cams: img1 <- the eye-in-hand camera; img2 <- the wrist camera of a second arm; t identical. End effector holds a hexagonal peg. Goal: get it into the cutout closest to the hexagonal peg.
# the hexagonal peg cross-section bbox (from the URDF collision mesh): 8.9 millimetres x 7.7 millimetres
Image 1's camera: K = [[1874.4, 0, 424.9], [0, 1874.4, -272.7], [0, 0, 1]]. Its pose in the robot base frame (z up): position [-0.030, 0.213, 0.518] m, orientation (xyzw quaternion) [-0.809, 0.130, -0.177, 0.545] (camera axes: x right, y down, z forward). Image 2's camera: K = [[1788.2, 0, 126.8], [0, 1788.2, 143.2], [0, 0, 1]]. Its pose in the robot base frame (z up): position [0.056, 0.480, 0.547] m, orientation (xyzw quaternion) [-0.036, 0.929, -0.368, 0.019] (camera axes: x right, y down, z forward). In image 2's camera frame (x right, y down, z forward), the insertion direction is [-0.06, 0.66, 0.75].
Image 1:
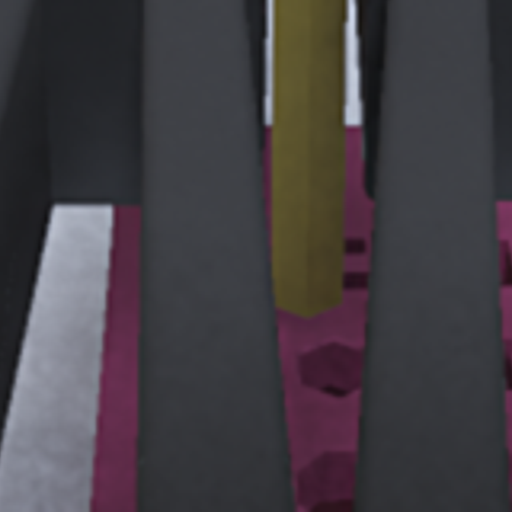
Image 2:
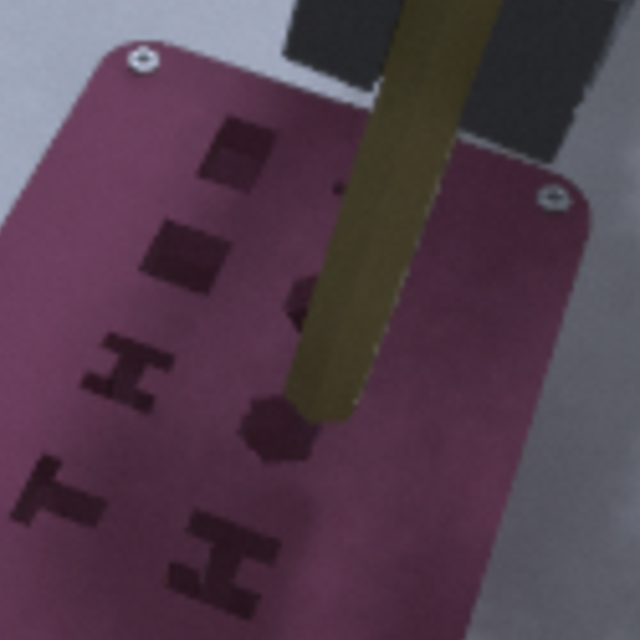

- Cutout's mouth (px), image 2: [279, 428]
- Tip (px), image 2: [322, 392]
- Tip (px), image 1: [307, 290]
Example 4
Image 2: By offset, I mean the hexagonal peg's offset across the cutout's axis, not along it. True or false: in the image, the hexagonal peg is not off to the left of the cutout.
True
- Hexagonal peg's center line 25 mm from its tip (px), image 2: [373, 243]
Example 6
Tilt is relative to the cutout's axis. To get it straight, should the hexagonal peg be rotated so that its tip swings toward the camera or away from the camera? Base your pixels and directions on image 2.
Away from the camera
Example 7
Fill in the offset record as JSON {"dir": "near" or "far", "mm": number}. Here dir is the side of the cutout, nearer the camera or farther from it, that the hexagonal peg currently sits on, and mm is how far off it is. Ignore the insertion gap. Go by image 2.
{"dir": "near", "mm": 1}
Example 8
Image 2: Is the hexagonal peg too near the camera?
Yes
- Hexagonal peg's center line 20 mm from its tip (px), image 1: [308, 139]
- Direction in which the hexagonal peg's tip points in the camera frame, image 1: [-0.03, 0.91, 0.40]
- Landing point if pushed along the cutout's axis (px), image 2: [310, 442]
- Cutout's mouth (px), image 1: [336, 366]
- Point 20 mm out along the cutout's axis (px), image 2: [302, 323]
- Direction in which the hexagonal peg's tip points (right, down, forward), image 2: [-0.12, 0.68, 0.72]
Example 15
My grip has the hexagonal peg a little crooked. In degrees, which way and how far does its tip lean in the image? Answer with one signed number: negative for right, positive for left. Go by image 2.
3°
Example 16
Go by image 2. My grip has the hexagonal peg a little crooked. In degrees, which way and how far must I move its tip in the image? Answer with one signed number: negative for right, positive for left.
-3°
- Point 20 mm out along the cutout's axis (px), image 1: [347, 216]
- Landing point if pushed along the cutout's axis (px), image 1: [302, 364]
